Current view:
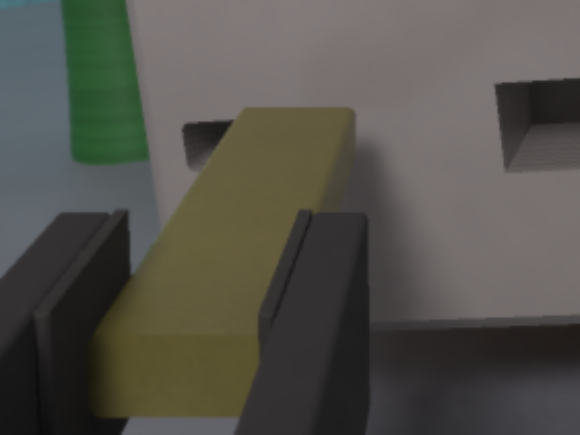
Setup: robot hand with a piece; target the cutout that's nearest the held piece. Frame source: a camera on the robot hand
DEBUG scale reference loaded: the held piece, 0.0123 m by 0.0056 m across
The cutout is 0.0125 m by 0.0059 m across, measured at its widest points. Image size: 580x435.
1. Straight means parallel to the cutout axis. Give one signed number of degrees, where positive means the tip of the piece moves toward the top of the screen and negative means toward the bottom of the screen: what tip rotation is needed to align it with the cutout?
3
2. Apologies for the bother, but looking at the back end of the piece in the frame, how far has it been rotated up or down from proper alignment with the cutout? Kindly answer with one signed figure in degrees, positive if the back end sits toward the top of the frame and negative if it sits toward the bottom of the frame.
+3°
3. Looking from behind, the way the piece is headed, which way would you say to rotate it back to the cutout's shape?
Counterclockwise.
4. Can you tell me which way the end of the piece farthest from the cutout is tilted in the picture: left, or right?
Right
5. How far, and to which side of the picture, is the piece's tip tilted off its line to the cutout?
11° to the left
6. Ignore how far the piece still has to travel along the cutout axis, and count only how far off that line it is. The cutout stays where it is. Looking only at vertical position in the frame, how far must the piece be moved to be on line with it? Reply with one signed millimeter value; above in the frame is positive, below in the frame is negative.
-5.0 mm
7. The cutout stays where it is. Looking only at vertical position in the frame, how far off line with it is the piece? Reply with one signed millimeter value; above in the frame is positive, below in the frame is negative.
+5.0 mm
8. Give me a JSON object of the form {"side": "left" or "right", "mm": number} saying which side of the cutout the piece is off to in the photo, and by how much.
{"side": "right", "mm": 10.6}
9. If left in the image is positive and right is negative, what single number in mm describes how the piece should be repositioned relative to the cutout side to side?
+10.6 mm
